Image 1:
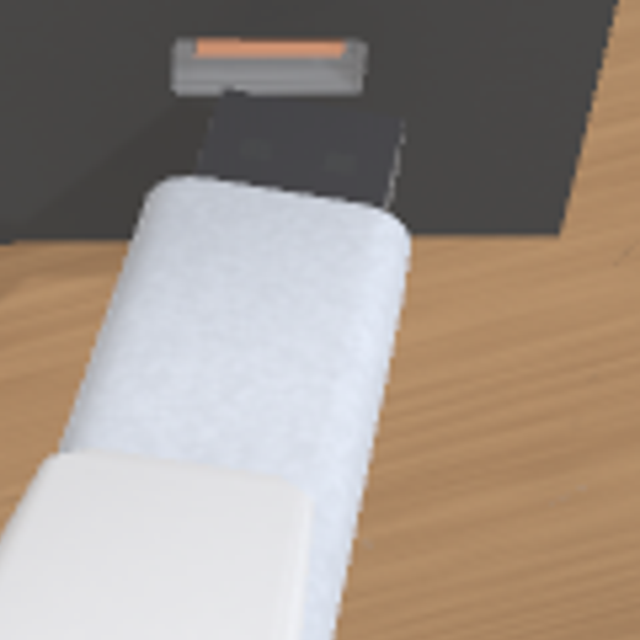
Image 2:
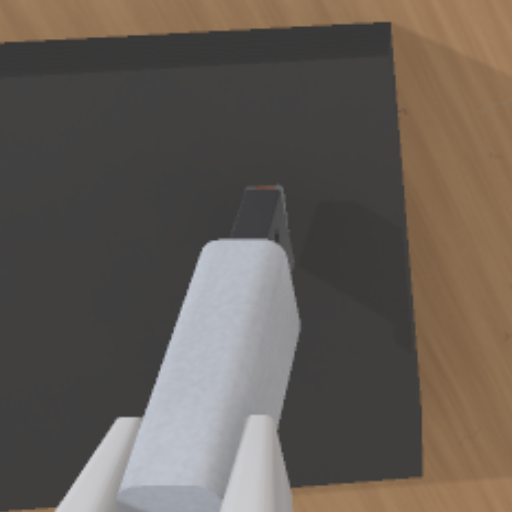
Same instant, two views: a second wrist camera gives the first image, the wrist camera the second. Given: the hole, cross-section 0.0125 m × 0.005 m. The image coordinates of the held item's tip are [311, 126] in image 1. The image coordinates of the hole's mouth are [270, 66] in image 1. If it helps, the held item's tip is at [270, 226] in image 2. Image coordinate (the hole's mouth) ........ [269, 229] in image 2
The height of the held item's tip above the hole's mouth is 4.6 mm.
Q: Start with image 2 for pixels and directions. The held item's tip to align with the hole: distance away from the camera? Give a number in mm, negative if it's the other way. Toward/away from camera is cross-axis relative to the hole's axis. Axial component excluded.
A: 3

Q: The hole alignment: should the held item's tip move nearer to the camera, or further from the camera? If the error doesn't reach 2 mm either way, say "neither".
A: further

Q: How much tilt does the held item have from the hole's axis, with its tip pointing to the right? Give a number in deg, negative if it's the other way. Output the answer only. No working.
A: 0.4

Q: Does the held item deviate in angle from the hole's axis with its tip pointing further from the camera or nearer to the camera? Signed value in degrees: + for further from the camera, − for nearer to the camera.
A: -15.8

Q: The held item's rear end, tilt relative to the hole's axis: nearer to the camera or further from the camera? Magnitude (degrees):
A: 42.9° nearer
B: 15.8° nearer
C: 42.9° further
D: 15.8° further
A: D

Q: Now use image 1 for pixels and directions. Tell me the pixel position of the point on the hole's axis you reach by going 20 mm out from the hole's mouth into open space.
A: [291, 298]

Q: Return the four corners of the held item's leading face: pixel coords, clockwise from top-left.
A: [221, 84], [405, 116], [398, 167], [217, 137]

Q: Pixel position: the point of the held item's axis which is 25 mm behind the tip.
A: [236, 398]

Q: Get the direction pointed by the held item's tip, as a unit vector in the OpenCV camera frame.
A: [0.00, -0.62, 0.79]

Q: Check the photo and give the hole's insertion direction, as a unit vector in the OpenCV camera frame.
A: [-0.22, -0.72, 0.66]

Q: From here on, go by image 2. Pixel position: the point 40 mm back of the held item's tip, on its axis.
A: [201, 470]

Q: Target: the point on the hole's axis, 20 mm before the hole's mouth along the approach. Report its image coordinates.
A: [250, 297]

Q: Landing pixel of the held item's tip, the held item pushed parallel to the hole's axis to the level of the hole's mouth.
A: [274, 212]

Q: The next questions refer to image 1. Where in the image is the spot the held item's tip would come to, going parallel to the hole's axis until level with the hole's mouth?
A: [305, 77]

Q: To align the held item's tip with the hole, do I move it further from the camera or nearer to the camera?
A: nearer

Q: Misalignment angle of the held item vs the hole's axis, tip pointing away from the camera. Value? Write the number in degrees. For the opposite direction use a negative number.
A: 8.1

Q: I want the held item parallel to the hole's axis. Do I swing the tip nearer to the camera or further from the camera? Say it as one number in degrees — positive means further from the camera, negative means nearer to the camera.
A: -8.1
